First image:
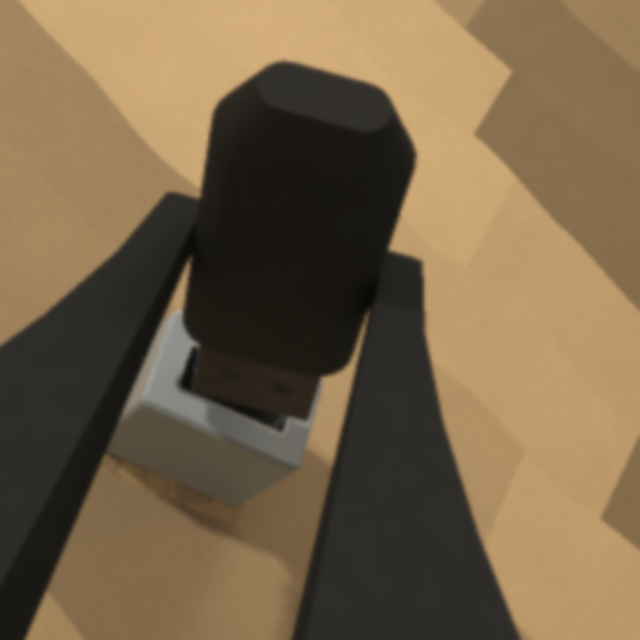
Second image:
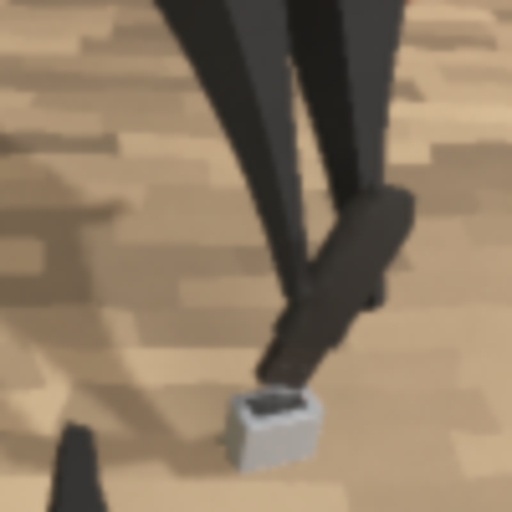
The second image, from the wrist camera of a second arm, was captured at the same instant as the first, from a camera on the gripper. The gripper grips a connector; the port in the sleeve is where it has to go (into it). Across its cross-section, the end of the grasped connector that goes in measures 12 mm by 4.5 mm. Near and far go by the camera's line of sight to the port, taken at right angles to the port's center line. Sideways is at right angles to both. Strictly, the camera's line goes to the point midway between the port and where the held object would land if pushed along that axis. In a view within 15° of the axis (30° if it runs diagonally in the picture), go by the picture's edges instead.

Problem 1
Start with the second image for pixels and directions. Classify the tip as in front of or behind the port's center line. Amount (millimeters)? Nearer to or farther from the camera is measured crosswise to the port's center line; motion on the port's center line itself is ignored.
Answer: Behind, 1.4 mm

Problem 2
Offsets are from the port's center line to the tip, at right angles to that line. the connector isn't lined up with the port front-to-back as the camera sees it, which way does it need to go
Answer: forward, toward the camera

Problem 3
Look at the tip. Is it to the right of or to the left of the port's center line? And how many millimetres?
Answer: Left, 0.9 mm

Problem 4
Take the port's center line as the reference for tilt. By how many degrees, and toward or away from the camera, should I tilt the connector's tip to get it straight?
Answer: 11 degrees, away from the camera.

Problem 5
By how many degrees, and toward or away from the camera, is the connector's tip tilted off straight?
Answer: 11 degrees, toward the camera.

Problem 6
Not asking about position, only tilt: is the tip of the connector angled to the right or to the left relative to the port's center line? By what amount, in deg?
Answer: Left, 18°

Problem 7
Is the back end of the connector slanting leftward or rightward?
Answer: It slants rightward.
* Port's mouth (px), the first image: [237, 389]
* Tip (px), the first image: [255, 387]
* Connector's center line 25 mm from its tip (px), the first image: [285, 261]
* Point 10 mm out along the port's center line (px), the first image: [281, 357]
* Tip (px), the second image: [277, 381]
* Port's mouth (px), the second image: [277, 404]
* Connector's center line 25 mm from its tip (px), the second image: [334, 291]
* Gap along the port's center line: 5.3 mm
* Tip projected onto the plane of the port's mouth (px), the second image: [274, 398]
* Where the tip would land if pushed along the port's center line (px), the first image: [232, 404]

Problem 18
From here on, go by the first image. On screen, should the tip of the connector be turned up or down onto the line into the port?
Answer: up
